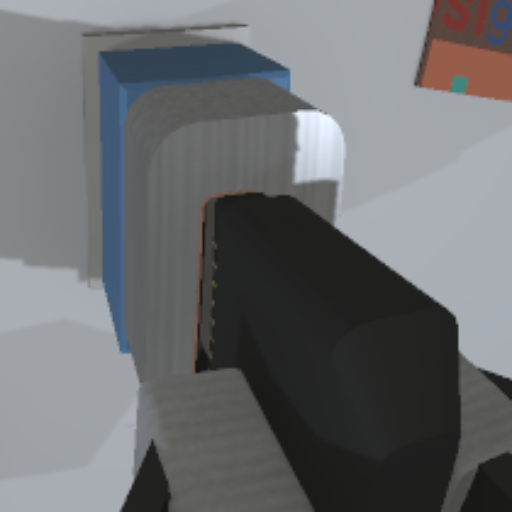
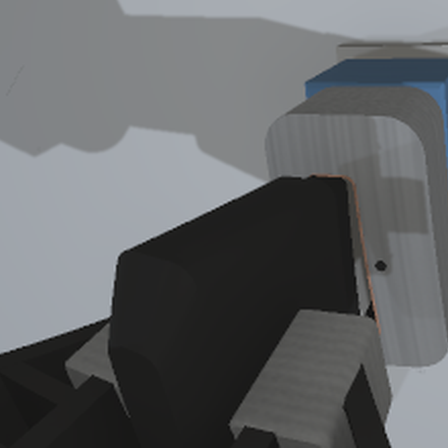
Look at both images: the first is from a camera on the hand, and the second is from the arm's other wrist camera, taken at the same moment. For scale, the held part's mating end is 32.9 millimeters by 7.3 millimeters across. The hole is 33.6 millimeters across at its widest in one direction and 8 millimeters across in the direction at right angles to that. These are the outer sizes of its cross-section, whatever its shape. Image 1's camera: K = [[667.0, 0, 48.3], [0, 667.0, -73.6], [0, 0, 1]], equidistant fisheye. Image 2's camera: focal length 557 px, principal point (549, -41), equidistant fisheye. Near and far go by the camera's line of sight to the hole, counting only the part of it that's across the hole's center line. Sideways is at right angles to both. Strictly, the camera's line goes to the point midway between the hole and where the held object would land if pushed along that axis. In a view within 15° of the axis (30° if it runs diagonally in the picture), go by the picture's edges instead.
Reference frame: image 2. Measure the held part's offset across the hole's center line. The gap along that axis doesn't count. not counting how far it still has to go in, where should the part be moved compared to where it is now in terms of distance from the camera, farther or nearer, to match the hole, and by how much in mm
farther, 1 mm
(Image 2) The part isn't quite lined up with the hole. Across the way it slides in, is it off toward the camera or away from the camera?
toward
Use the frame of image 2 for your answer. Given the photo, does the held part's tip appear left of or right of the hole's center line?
Left
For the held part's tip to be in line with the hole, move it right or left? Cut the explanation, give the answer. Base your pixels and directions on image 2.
Right
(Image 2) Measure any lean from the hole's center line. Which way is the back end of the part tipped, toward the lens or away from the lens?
Toward the lens
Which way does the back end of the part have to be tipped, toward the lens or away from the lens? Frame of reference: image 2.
Away from the lens
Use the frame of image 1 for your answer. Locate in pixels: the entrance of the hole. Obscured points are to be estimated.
(226, 298)
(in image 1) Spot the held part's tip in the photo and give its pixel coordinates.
(237, 305)
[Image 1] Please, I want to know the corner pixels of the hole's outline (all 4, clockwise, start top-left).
(203, 198), (260, 191), (243, 381), (193, 389)
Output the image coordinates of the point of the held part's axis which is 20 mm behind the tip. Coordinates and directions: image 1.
(281, 375)
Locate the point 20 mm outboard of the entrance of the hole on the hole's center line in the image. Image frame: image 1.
(272, 379)
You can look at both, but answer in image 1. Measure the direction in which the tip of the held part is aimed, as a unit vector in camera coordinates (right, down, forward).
[0.01, 0.13, 0.99]
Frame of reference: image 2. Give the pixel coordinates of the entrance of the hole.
(343, 263)
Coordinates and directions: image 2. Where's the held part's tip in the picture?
(335, 268)
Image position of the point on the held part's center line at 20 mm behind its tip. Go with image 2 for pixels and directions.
(283, 320)
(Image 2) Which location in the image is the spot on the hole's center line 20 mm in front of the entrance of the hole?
(306, 327)
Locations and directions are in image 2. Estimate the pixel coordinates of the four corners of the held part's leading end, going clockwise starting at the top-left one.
(306, 174), (347, 177), (366, 351), (327, 345)
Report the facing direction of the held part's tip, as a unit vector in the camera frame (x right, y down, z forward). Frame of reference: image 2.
[0.01, 0.13, 0.99]
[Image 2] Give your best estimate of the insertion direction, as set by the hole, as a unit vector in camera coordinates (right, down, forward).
[-0.04, 0.00, 1.00]
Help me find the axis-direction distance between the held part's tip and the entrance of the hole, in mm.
5
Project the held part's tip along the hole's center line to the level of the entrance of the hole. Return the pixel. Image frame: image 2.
(343, 255)
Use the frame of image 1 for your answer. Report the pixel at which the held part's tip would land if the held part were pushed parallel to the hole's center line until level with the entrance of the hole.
(227, 289)
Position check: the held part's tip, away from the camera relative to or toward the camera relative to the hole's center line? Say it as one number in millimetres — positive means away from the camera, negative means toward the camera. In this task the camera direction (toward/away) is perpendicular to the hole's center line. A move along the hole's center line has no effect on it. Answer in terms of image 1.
-1
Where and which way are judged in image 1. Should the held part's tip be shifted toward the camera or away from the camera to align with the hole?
Away
